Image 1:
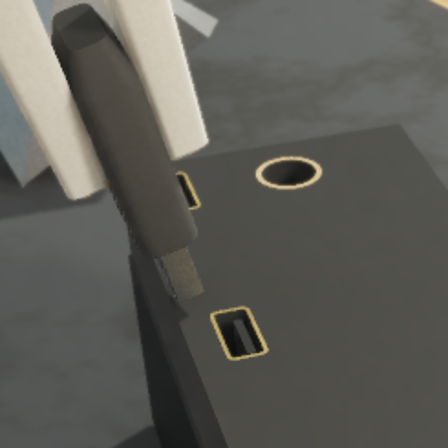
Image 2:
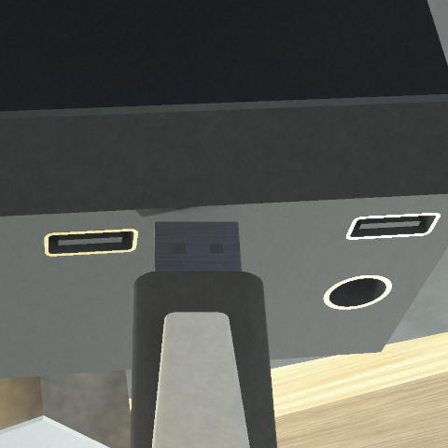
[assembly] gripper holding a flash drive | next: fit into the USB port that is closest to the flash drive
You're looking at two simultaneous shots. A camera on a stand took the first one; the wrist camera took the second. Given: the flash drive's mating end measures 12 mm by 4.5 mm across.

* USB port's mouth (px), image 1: (238,333)
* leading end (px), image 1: (180,276)
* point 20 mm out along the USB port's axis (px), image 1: (227,220)
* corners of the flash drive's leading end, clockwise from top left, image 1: (155,260), (181,249), (205,292), (178,304)
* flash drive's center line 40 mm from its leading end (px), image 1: (98,74)
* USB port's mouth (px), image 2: (91,242)
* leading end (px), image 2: (196,231)
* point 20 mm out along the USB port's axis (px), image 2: (104,362)
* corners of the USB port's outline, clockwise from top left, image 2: (48,235), (134,230), (131,249), (48,254)
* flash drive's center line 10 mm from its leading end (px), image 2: (197,282)
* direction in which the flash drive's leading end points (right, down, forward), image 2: [0.01, -0.77, 0.63]
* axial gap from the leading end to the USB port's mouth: 3 mm
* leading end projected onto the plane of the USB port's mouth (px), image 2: (193,215)
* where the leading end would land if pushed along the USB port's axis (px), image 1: (182,290)

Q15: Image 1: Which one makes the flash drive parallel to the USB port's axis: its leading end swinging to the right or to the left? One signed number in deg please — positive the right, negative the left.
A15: -11

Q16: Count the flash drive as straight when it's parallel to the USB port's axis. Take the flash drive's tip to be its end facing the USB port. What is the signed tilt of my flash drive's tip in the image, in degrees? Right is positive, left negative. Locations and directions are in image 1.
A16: 11°

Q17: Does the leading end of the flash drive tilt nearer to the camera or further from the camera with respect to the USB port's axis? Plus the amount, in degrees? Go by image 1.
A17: further, 10°

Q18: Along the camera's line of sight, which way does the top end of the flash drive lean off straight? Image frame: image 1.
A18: Toward the camera

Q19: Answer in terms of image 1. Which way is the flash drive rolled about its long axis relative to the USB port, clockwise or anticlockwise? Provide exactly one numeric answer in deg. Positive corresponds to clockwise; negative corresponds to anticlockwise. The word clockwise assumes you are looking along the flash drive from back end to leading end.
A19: -4

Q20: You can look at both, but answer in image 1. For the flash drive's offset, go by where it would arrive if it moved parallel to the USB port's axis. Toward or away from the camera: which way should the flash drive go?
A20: Toward the camera

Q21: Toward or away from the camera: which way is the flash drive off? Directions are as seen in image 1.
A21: Away from the camera

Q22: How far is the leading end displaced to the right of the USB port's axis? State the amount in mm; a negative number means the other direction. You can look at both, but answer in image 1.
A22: -8

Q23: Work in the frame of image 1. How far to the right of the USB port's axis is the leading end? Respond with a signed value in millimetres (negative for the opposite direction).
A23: -8
